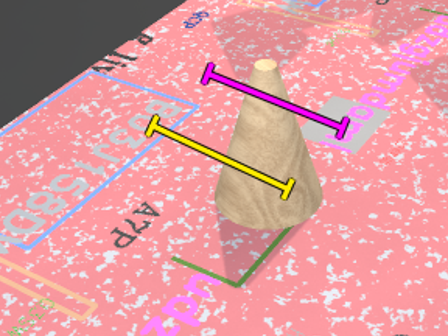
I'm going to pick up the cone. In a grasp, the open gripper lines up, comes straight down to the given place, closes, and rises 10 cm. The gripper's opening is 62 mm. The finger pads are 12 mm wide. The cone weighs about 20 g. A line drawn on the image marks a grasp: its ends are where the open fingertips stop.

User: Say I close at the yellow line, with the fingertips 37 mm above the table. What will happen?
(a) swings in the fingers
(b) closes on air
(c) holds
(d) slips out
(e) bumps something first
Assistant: b
